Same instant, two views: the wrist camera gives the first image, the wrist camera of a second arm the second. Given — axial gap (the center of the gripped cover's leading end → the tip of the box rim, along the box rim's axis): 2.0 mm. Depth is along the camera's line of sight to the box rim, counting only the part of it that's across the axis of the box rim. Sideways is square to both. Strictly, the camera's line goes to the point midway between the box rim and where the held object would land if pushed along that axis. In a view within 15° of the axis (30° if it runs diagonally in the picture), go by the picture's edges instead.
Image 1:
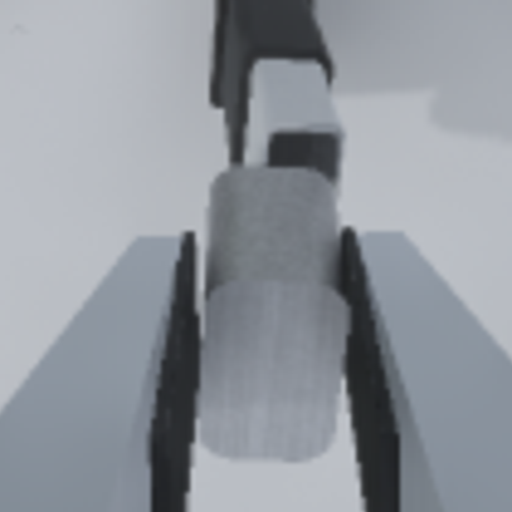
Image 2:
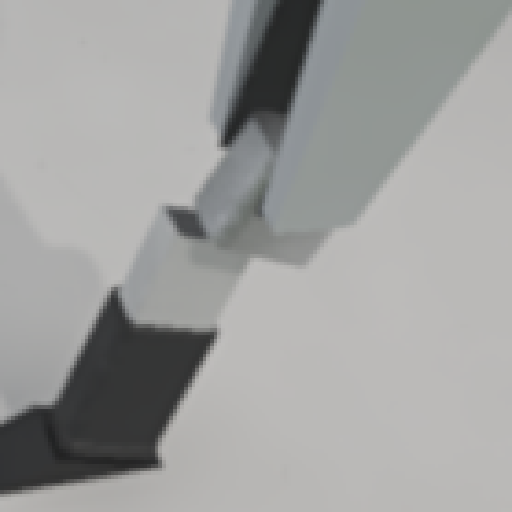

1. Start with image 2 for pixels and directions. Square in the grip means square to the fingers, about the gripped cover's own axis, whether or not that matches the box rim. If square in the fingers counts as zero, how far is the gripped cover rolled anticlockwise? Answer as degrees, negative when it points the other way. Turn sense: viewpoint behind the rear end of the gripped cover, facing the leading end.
-5
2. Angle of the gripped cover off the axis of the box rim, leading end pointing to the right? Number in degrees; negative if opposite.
-8
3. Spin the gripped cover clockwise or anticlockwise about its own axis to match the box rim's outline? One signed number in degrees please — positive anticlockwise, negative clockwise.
-2
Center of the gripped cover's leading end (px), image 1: (267, 250)
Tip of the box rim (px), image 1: (298, 193)
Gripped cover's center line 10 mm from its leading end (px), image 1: (269, 310)
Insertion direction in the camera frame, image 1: [-0.07, -0.33, 0.94]
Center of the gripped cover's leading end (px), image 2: (250, 232)
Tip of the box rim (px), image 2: (209, 225)
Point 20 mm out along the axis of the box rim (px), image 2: (258, 129)
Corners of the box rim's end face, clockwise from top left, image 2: (158, 203), (243, 214), (260, 248), (174, 237)
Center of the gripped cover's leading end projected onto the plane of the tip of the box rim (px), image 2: (245, 241)
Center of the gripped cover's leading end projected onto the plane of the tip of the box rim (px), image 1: (266, 240)
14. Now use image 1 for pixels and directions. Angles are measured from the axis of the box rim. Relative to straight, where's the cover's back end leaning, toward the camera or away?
It's leaning away from the camera.
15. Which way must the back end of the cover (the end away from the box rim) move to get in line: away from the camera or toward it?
Toward it
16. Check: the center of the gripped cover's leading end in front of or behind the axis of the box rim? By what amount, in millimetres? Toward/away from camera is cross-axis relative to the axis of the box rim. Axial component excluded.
4.7 mm behind
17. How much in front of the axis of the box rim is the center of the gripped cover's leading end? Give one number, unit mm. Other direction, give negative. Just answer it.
-4.7
